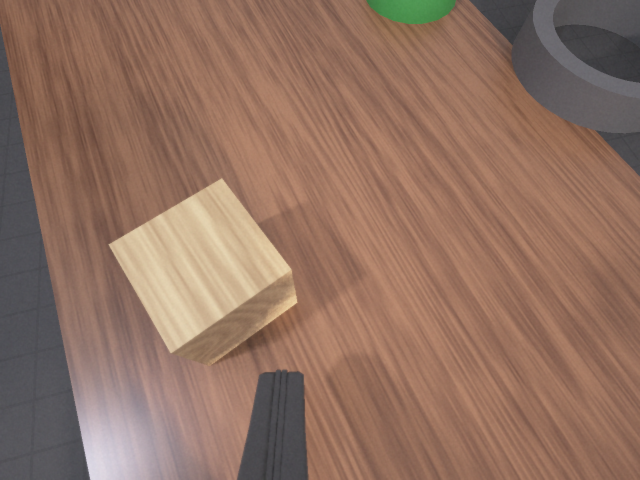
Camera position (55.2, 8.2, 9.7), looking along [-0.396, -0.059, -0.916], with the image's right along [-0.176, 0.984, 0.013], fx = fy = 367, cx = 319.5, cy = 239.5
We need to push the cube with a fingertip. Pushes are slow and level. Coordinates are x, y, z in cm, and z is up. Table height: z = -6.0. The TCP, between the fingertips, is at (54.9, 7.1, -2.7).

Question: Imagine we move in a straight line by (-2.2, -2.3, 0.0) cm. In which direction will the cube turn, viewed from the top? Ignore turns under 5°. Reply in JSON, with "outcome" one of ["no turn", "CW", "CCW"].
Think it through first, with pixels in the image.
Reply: The push goes from (282, 382) to (229, 300).
In the image, it goes mostly up.
The center of mass is at (215, 277). Projected to the push's height, it's at (207, 267).
The push's line passes through the center of mass.
Pushing up, through the center of mass, slides it with almost no turn.
Answer: {"outcome": "no turn"}

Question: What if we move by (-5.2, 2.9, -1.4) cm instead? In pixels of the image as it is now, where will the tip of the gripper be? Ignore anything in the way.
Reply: (384, 261)

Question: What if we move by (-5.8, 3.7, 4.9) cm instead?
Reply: (462, 154)

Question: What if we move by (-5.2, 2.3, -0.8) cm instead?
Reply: (371, 252)

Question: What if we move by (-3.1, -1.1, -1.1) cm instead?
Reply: (274, 290)

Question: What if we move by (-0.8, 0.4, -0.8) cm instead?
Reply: (300, 360)

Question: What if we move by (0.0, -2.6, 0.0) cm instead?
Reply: (202, 366)

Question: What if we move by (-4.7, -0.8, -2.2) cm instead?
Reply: (292, 262)
